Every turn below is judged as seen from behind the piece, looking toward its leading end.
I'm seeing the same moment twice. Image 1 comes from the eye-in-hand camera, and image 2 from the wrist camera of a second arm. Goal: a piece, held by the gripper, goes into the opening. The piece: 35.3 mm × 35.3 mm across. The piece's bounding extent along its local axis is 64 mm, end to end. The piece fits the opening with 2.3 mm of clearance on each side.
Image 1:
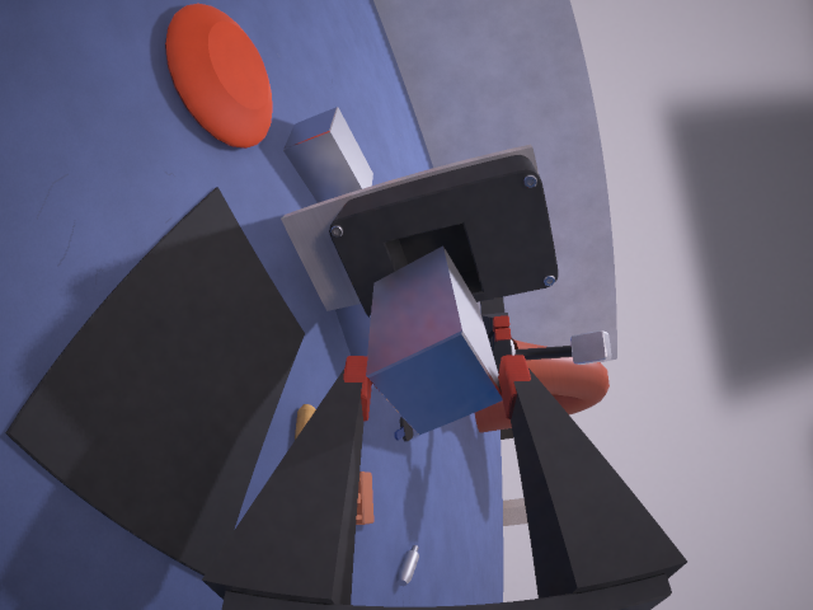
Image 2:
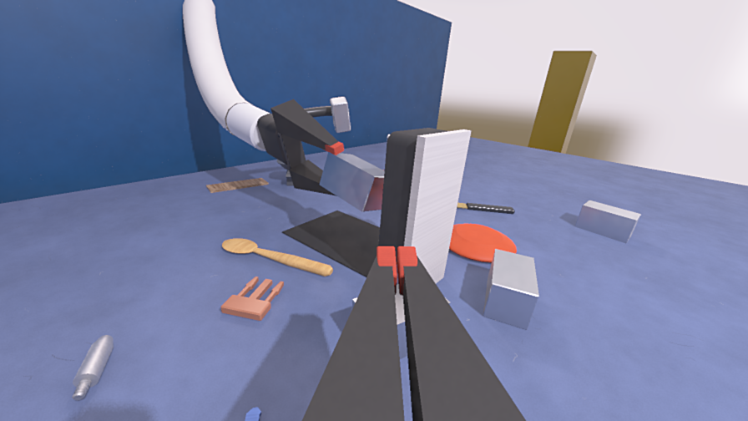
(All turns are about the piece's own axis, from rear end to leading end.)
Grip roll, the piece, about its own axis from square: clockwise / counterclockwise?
counterclockwise
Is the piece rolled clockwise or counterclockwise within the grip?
counterclockwise
